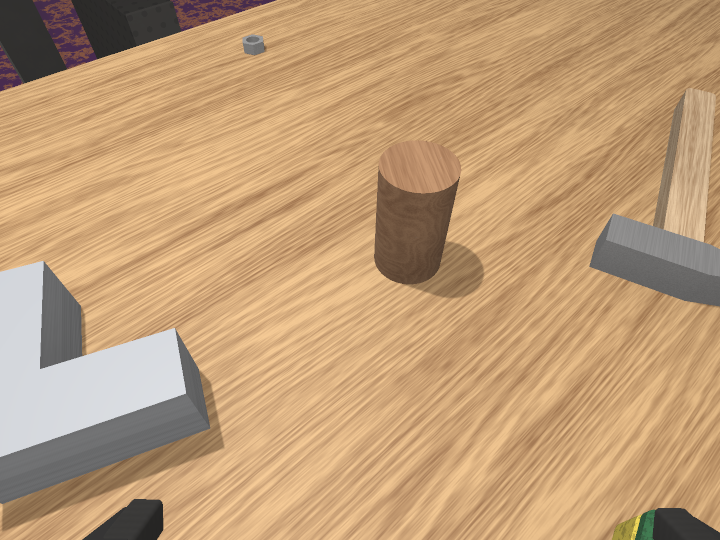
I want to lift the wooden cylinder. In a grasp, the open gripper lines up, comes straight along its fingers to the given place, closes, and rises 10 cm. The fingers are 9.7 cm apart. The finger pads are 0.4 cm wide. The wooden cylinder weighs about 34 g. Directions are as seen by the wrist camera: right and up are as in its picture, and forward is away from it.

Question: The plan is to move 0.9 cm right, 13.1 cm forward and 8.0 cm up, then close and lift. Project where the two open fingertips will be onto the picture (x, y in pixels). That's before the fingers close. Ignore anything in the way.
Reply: [298, 204] and [499, 207]

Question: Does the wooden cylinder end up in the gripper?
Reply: Yes
